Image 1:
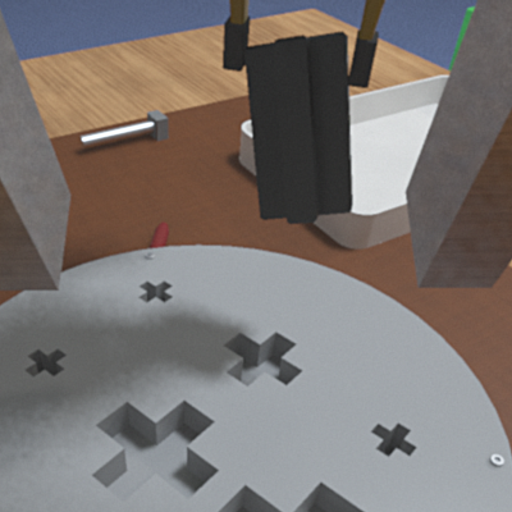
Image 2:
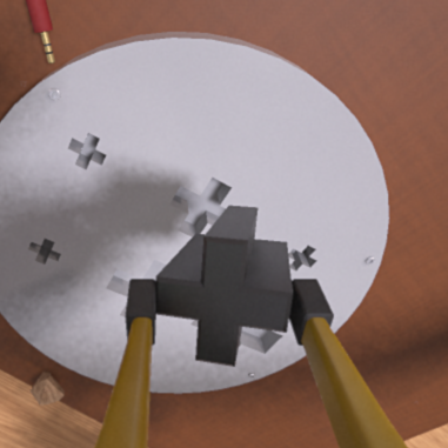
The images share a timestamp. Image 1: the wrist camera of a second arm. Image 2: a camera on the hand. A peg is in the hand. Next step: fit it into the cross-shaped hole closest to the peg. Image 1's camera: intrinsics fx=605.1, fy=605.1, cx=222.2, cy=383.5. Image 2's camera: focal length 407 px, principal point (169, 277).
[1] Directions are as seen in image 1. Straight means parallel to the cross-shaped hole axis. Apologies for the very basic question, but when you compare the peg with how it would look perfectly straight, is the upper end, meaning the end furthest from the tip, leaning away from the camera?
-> Yes

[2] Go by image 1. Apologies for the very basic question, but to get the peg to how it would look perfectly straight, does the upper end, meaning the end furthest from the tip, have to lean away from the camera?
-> No

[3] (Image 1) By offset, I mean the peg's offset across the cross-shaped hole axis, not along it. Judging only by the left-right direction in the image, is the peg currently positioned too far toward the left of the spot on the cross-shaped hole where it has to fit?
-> No

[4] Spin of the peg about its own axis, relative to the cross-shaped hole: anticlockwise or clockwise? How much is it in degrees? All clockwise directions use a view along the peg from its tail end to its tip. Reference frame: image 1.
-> anticlockwise, 28°

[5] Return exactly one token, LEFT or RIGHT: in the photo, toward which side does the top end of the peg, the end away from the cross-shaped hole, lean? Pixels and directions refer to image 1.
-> LEFT

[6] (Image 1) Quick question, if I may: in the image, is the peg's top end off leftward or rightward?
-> It is off 13° leftward.

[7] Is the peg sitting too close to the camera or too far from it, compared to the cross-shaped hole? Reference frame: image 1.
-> Too far

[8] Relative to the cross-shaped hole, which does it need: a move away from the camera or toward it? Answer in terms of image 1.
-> toward
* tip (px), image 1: (306, 214)
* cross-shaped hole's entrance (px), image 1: (262, 357)
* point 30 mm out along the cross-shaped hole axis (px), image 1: (268, 310)
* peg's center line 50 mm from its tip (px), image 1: (298, 81)
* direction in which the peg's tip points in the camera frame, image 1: [0.12, 0.90, 0.43]
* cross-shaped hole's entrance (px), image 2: (204, 209)
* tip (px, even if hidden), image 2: (239, 250)
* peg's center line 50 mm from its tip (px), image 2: (225, 289)
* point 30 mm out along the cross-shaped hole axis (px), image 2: (208, 237)
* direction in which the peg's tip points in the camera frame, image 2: [0.24, -0.30, 0.92]
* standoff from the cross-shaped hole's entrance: 69.5 mm
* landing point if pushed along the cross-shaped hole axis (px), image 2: (222, 180)
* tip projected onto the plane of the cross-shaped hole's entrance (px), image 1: (286, 336)

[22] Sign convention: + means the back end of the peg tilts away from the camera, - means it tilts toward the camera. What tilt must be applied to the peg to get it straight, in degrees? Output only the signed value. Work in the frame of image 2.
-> +22
